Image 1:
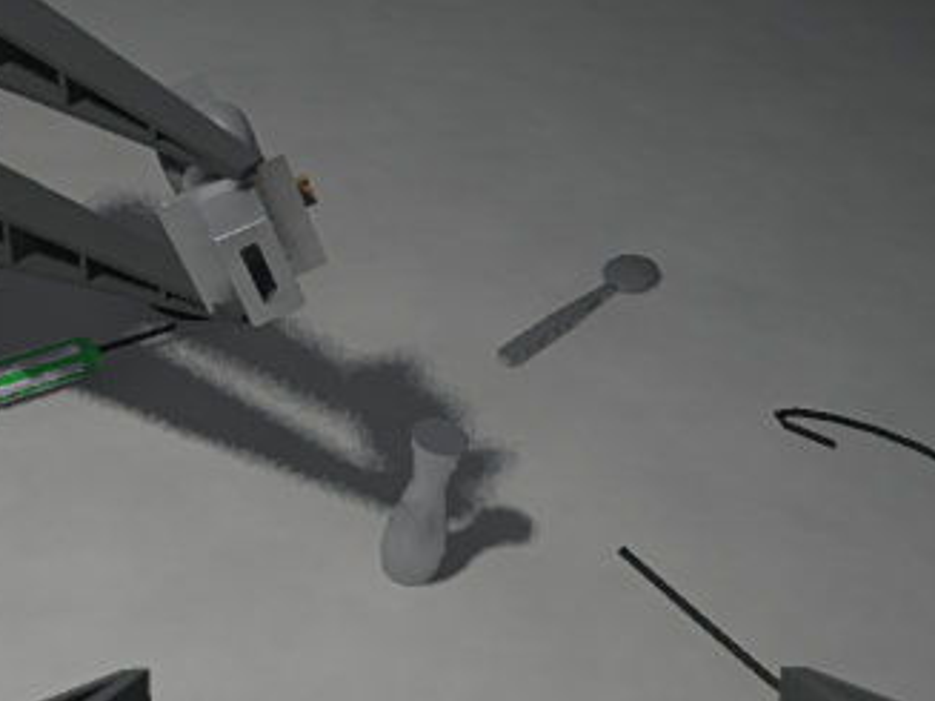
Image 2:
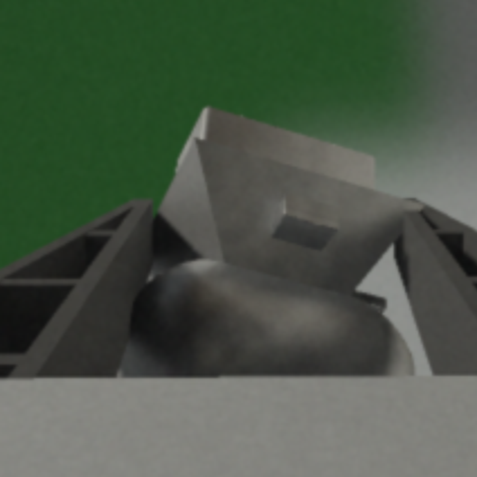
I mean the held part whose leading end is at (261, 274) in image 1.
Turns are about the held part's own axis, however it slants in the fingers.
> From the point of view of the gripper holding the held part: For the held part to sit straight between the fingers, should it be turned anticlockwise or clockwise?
Anticlockwise

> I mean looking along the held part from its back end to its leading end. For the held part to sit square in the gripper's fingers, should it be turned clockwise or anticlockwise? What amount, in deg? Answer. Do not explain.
21.2° anticlockwise

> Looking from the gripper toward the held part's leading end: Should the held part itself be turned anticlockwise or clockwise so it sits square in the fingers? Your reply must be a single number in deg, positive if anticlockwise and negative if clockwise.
+21.2

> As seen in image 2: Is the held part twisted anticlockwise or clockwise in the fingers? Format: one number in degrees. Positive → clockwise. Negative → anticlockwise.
+21.2
